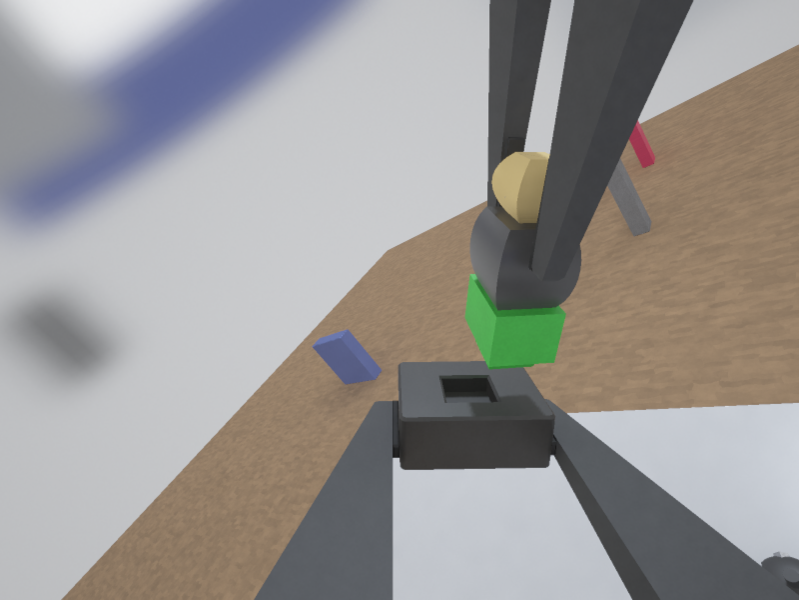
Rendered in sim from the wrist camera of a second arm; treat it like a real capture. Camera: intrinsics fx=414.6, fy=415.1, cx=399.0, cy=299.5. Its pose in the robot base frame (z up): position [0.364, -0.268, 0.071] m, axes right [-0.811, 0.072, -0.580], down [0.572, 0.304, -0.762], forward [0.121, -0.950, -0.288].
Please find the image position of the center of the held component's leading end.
(503, 354)
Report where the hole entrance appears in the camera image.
(468, 387)
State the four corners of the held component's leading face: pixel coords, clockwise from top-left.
(476, 343), (515, 341), (532, 366), (489, 369)
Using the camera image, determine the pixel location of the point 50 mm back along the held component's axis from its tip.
(534, 173)
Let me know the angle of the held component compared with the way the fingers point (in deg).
0°
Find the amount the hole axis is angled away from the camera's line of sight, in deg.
61°
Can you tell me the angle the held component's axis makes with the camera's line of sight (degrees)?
55°
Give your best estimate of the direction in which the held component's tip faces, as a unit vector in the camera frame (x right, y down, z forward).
[-0.02, 0.87, 0.49]
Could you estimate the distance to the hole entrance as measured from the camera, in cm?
12.7 cm
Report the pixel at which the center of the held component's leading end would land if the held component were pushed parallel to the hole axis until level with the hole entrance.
(500, 391)
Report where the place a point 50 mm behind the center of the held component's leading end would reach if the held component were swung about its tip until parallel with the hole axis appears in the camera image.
(517, 168)
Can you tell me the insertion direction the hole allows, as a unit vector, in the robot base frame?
[0.58, 0.00, -0.82]
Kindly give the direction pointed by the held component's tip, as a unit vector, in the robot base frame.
[0.57, -0.20, -0.80]
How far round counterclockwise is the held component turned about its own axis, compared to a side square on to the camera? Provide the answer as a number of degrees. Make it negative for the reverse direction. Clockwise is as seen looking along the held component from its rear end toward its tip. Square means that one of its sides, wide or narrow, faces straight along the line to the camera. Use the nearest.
+25
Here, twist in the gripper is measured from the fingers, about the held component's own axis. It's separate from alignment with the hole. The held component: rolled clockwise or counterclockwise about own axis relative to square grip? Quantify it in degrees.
0°
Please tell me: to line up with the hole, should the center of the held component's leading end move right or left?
left
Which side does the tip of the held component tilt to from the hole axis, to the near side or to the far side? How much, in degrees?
far side, 11°
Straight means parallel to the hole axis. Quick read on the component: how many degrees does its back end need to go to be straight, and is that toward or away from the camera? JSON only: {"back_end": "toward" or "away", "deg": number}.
{"back_end": "away", "deg": 11}
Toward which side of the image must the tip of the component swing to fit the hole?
Right
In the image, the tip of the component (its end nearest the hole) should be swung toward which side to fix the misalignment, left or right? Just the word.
right
